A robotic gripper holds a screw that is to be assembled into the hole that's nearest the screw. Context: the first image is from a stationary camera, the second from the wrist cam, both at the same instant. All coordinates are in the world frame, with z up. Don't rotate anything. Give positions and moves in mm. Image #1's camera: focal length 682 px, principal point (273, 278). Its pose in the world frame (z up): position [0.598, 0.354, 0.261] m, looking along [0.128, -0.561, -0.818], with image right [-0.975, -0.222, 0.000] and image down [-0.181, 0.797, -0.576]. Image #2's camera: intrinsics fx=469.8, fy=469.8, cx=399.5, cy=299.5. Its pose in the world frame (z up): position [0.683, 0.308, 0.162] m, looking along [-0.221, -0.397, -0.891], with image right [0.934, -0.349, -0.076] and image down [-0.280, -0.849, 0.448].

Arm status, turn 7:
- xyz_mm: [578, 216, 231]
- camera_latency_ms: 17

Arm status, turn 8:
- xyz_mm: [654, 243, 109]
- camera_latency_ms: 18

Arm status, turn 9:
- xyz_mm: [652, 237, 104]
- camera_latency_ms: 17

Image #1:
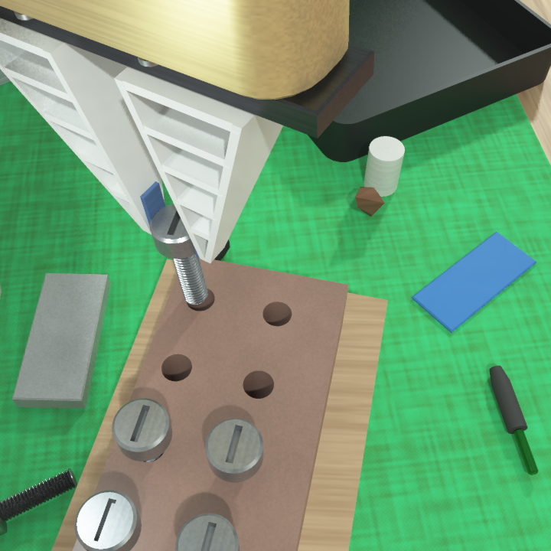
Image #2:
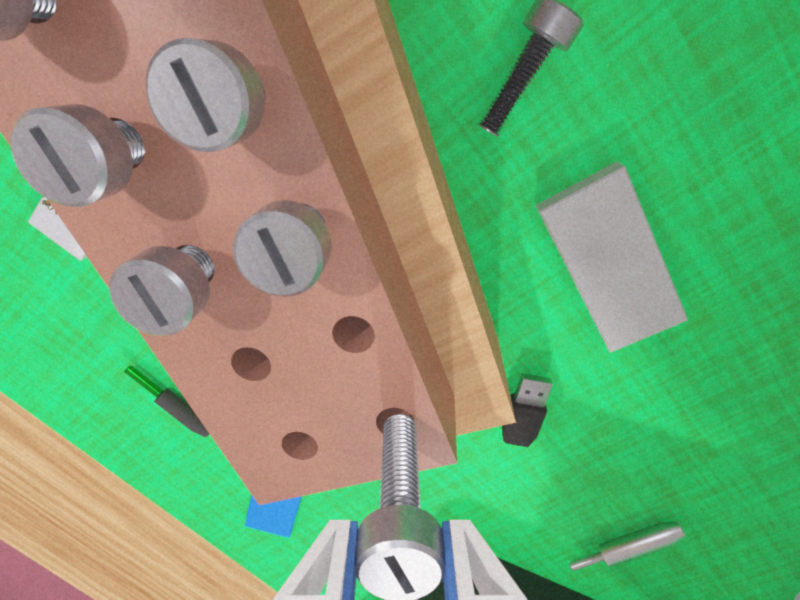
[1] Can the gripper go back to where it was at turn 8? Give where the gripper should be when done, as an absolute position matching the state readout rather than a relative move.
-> [654, 243, 109]
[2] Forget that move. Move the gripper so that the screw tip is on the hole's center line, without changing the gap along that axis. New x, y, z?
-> [651, 237, 104]
